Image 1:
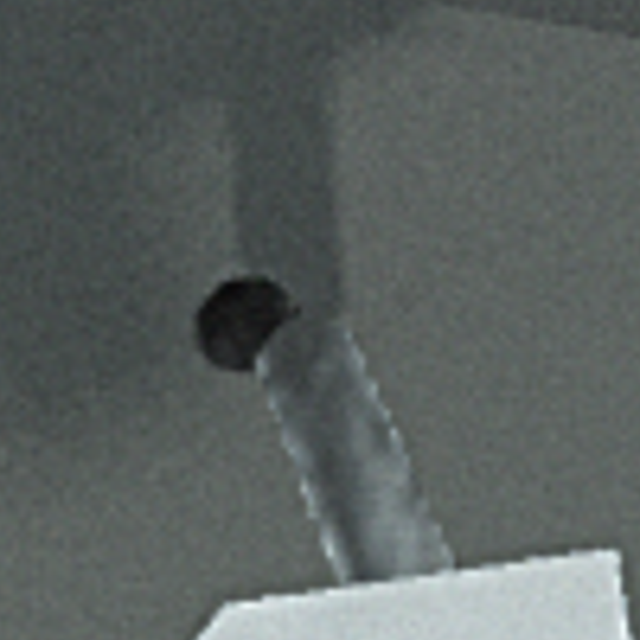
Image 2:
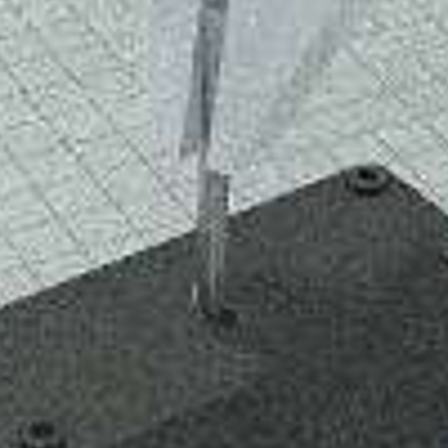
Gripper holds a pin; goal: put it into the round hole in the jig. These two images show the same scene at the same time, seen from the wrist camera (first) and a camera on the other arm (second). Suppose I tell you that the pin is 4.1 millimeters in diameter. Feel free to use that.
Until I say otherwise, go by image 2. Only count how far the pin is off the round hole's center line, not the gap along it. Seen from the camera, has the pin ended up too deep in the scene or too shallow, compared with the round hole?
Too shallow
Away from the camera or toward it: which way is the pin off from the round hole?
toward
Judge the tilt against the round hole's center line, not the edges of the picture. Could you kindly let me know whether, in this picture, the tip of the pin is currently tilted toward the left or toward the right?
The tip is tilted toward the left.
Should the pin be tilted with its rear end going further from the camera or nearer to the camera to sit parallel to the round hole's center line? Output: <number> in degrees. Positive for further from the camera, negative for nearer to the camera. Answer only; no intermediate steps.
2
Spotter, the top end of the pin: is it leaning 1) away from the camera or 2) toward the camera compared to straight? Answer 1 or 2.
2
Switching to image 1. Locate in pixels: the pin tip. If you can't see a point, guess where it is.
(307, 355)
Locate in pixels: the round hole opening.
(247, 326)
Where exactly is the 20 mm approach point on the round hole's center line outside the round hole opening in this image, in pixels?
(339, 588)
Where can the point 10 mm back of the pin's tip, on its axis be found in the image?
(353, 469)
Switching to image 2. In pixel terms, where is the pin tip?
(209, 308)
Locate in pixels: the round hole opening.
(222, 315)
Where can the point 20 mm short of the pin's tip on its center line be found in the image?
(214, 191)
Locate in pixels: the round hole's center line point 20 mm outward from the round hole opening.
(221, 197)
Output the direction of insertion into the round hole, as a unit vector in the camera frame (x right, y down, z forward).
[0.01, 0.86, 0.51]
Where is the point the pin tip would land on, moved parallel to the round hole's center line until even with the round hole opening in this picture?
(210, 320)
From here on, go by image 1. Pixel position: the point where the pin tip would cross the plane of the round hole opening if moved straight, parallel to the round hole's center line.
(297, 331)
